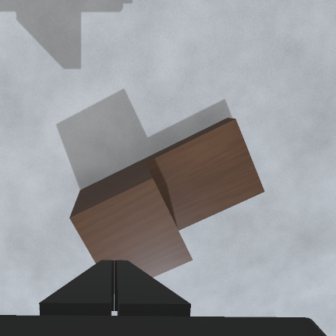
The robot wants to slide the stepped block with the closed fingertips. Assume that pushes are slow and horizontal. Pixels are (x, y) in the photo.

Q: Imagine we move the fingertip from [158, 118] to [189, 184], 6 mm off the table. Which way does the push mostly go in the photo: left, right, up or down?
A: down

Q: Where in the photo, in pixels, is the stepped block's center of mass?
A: [148, 209]

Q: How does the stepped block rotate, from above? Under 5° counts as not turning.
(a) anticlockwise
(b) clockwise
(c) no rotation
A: b
